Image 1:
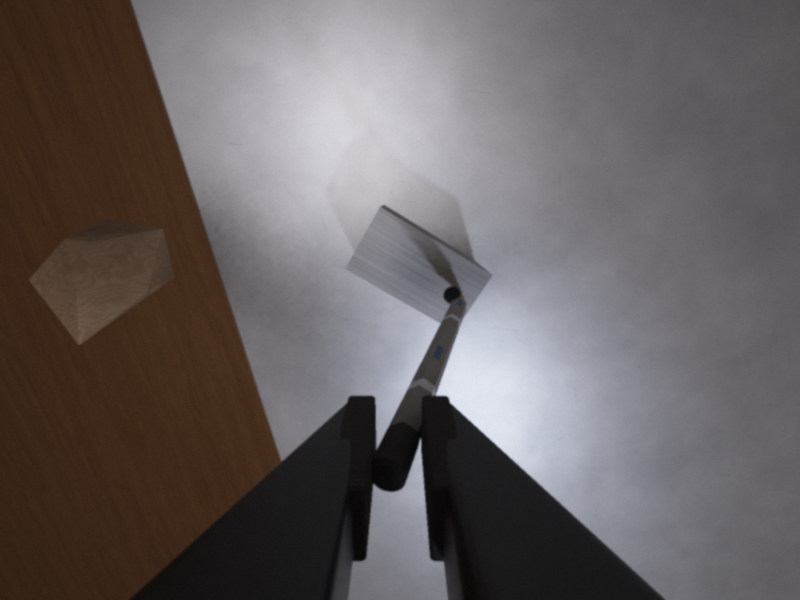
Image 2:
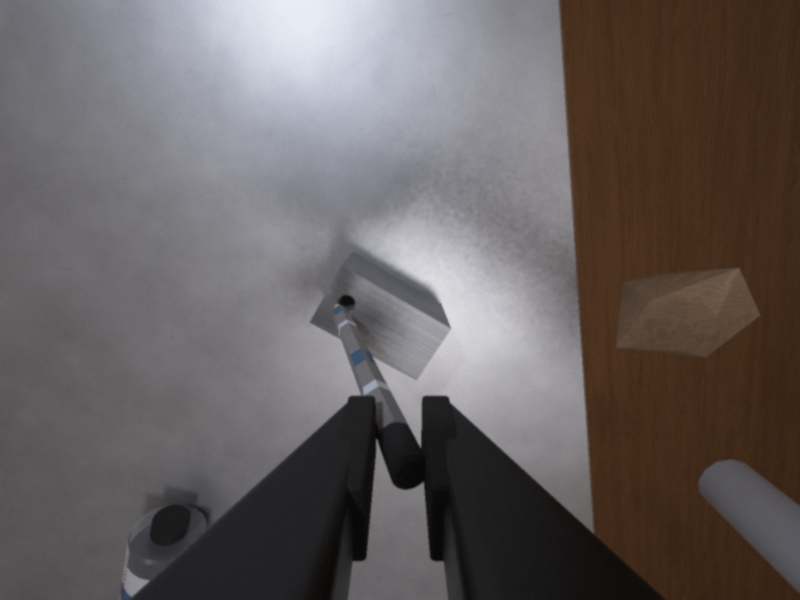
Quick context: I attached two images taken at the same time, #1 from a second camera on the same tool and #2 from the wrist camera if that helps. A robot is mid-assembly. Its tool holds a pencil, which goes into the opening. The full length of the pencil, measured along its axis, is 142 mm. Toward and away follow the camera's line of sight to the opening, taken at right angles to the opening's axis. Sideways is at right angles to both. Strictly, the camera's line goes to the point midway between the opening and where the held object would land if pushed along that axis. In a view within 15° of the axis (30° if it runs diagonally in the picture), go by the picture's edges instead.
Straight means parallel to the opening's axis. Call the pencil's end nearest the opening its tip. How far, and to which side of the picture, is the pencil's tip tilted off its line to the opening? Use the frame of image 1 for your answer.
13.9° to the right
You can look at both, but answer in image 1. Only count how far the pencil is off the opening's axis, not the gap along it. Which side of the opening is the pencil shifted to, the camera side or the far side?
The far side, 3.2 mm.
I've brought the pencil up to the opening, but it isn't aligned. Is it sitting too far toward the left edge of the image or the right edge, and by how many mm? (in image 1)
The right edge, 4.8 mm
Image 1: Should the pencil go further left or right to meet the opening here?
left
